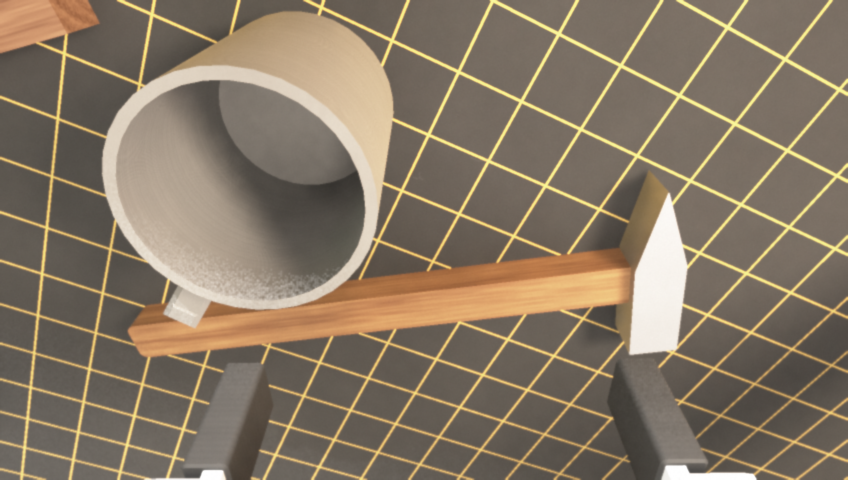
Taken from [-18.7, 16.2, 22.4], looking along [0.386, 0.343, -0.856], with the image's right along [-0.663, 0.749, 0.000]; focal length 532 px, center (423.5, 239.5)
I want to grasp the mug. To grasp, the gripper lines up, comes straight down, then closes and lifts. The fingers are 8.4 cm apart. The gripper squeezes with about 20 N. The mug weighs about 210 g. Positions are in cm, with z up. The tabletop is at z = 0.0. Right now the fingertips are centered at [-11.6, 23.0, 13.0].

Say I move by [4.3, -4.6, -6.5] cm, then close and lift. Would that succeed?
Yes
